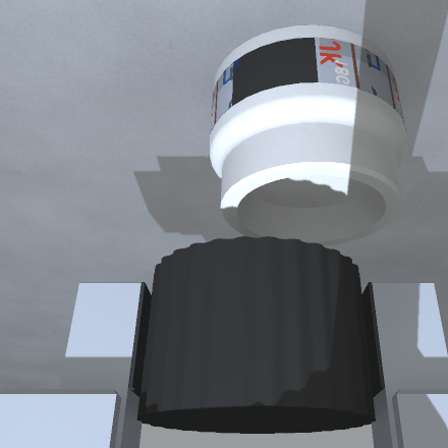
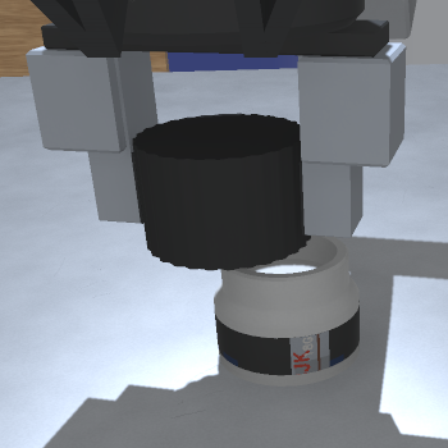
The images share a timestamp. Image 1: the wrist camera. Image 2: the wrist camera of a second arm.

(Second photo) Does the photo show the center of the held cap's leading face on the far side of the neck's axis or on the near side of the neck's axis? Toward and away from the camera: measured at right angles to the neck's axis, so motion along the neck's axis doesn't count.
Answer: near side
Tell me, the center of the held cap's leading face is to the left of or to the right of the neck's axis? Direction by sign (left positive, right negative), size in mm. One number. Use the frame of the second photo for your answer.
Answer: 16.1
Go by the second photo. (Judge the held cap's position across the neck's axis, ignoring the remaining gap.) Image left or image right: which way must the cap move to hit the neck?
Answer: Image right
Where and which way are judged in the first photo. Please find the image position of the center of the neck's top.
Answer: (310,212)
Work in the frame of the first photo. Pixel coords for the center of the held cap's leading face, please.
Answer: (256,278)
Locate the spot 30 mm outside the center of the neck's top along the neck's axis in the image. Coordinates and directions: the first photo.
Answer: (319,353)
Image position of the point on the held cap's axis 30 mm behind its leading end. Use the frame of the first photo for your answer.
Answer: (256,420)
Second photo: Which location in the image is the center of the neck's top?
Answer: (284,251)
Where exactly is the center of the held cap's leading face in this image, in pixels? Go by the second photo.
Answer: (229,237)
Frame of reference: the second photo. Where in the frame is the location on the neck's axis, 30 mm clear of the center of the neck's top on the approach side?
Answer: (279,157)
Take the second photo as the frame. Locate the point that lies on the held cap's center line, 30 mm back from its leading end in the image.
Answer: (220,136)
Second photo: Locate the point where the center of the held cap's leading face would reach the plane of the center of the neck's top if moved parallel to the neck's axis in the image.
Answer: (232,267)
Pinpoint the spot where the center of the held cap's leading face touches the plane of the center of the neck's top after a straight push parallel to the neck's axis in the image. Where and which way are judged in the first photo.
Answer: (256,239)
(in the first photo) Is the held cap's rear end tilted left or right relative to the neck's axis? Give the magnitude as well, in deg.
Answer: 0°
